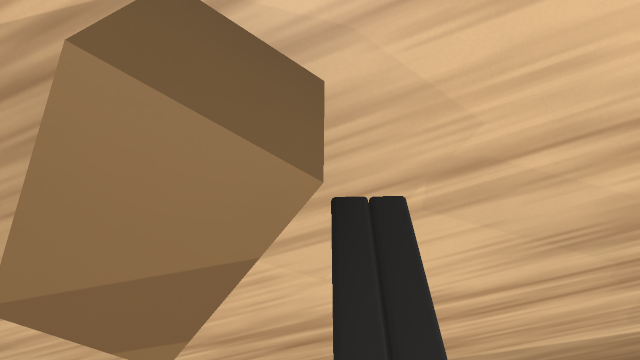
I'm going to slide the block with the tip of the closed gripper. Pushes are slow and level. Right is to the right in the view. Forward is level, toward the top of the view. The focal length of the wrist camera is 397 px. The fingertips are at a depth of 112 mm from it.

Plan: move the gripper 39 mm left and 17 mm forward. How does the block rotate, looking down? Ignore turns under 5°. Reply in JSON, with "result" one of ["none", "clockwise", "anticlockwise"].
{"result": "anticlockwise"}

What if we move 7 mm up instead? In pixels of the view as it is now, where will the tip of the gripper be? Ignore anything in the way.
(369, 248)

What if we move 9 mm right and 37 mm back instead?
(385, 309)

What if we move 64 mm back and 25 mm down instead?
(351, 301)

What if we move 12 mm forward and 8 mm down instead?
(367, 176)
